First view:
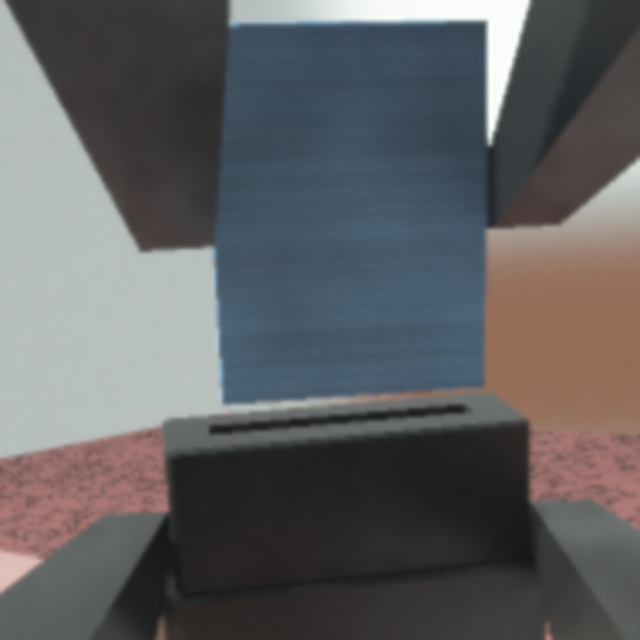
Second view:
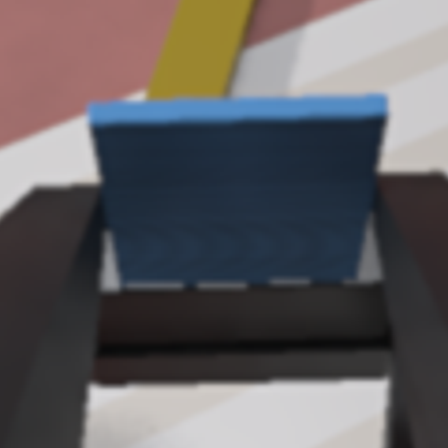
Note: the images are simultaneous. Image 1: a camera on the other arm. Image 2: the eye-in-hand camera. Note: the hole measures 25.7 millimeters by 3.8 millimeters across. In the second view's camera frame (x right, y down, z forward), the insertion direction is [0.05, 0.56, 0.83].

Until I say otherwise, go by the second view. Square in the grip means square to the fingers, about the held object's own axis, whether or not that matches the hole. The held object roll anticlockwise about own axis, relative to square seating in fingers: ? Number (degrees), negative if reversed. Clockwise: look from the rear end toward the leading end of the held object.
0
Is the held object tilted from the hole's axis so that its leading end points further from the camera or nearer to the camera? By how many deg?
further, 1 deg
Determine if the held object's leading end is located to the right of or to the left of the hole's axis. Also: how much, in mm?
right, 0.2 mm
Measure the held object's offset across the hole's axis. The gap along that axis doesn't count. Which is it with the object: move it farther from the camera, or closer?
Move it farther from the camera, 6.7 mm.
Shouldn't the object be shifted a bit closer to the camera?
No
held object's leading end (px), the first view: [353, 394]
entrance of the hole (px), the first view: [341, 419]
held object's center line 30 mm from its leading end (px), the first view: [346, 46]
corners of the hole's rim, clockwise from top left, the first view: [207, 425], [463, 403], [474, 412], [210, 435]
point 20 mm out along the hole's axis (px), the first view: [331, 210]
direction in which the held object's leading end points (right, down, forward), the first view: [0.03, 0.96, 0.28]
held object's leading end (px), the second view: [237, 274]
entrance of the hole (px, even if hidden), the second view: [234, 234]
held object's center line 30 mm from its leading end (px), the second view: [237, 120]
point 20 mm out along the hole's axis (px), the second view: [230, 135]
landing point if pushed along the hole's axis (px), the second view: [238, 291]
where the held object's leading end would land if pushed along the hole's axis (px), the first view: [355, 436]
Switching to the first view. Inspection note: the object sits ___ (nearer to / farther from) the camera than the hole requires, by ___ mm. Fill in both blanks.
Nearer to, 6.6 mm
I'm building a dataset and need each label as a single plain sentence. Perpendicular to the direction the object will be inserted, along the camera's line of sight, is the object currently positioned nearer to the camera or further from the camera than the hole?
It is positioned nearer to the camera.
